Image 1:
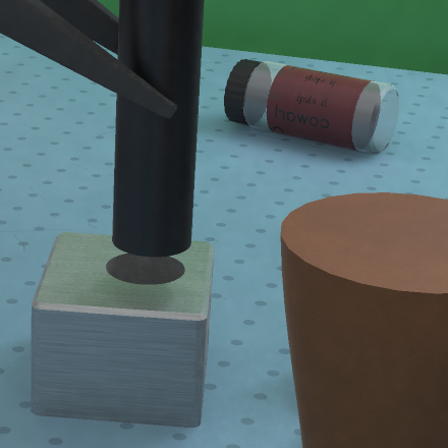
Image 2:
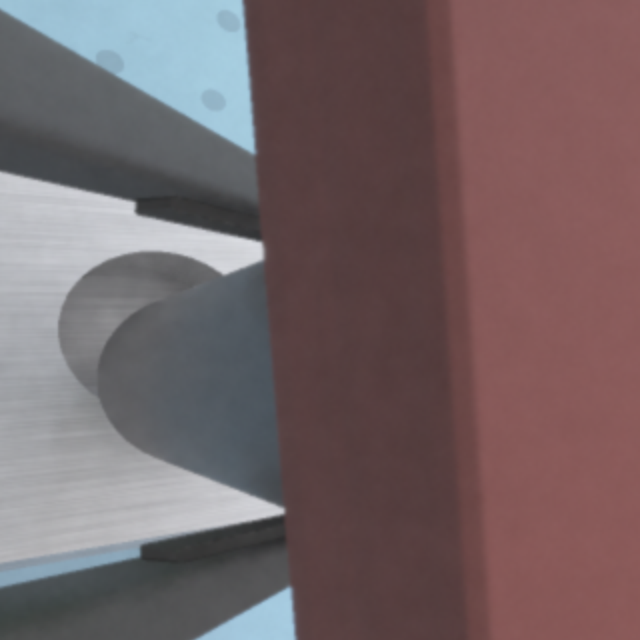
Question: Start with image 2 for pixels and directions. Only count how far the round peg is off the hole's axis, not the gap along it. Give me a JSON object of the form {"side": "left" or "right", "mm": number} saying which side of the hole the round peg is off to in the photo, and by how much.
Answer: {"side": "right", "mm": 3.0}
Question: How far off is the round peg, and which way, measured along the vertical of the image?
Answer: 8.3 mm toward the bottom
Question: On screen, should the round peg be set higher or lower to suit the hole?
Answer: higher
